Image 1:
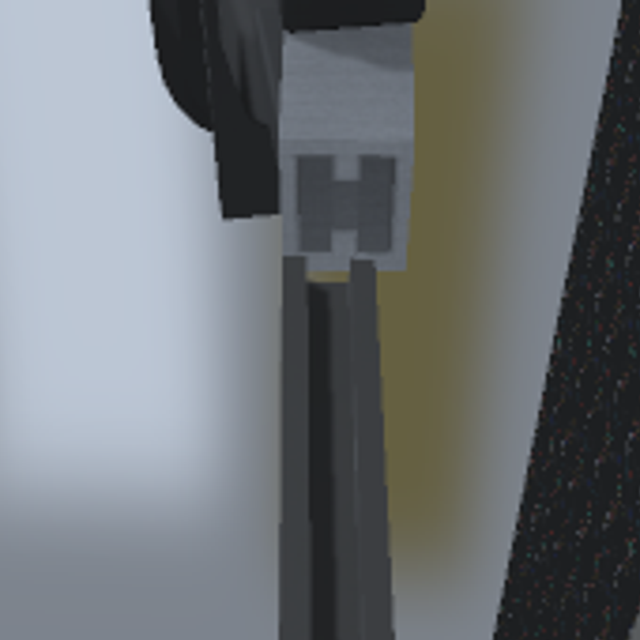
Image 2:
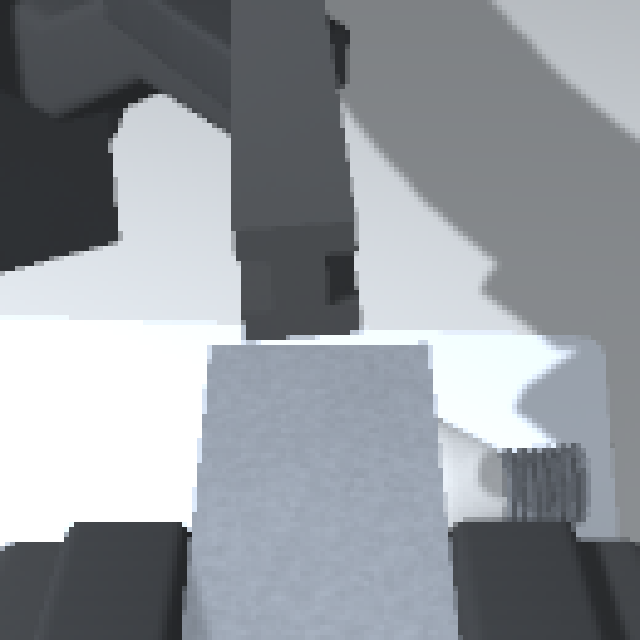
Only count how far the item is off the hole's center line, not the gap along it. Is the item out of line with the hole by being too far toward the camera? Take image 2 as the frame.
Yes

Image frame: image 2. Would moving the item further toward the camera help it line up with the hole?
No

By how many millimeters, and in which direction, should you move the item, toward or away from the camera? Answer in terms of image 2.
2 mm away from the camera

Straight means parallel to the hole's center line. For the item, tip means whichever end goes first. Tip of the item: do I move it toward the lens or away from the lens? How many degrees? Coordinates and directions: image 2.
Away from the lens, 2°

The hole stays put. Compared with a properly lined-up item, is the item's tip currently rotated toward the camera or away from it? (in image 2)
The tip is rotated 2° toward the camera.

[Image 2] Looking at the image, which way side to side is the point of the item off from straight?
Right

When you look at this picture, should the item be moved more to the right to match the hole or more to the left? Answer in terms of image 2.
right
